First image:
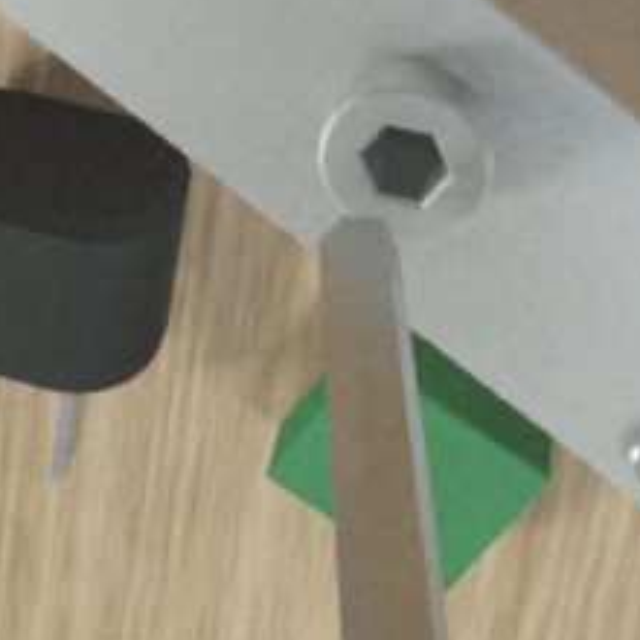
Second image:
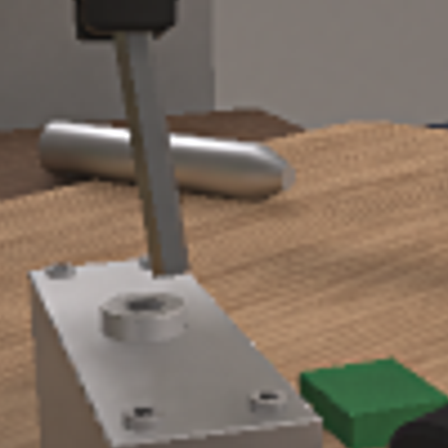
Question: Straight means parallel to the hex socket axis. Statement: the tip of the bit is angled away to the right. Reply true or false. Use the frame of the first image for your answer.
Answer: false

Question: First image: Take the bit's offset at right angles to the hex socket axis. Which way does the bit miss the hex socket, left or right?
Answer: left

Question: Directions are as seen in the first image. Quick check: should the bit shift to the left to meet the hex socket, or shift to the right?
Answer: It should shift to the right.

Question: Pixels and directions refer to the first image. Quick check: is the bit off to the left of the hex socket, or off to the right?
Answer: It's off to the left.

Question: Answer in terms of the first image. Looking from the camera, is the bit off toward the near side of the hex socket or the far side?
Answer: Far side

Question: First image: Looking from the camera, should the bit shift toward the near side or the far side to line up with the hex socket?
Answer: Near side

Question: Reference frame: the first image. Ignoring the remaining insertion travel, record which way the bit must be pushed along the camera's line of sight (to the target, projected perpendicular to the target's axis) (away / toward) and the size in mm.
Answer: Toward, 4.4 mm

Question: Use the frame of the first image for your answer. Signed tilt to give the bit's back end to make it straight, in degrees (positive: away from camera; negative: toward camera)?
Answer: -3°
